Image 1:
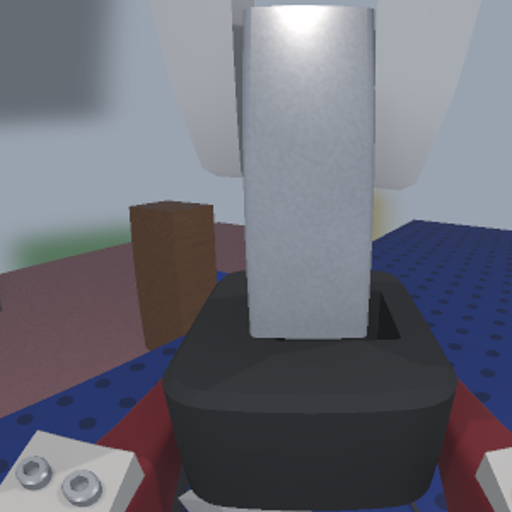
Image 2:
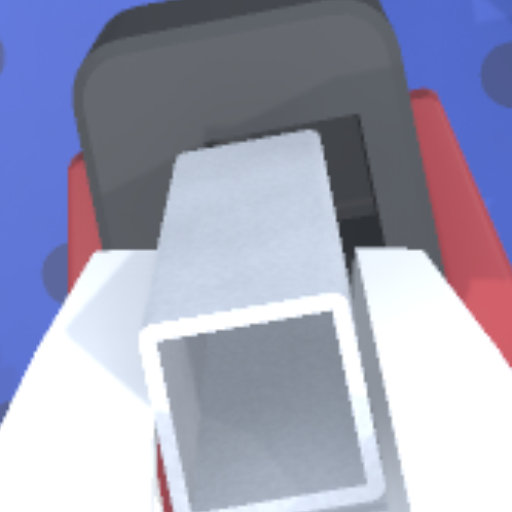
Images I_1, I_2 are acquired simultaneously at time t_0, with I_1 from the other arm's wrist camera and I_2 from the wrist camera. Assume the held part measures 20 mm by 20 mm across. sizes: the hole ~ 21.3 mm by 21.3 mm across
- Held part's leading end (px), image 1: [308, 312]
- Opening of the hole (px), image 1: [335, 313]
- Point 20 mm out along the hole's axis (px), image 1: [337, 210]
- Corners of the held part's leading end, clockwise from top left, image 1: [262, 292], [355, 292], [367, 337], [249, 337]
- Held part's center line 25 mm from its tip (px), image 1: [308, 180]
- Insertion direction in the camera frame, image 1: [0.00, 0.97, 0.24]
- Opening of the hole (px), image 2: [296, 204]
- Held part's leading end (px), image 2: [259, 213]
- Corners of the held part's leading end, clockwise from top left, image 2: [173, 154], [318, 127], [347, 271], [202, 297]
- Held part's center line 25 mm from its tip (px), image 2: [260, 289]
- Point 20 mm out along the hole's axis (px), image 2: [301, 263]
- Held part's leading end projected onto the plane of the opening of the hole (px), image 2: [259, 212]
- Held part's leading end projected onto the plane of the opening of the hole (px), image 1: [308, 313]

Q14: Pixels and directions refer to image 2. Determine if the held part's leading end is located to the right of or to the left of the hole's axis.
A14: Left

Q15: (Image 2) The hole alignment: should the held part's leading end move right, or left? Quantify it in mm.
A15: Right, 5 mm

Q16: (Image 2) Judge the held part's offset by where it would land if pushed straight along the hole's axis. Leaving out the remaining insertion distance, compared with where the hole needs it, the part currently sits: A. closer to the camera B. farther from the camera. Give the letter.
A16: B

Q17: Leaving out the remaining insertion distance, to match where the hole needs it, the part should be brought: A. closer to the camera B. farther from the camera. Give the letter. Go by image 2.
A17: A

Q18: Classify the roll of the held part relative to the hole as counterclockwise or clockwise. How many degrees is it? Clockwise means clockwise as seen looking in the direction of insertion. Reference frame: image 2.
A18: 0 degrees

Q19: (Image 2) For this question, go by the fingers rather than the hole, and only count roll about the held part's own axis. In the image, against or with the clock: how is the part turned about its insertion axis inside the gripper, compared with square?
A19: against the clock

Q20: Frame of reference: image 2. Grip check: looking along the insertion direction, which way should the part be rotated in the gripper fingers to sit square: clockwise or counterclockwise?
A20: Clockwise
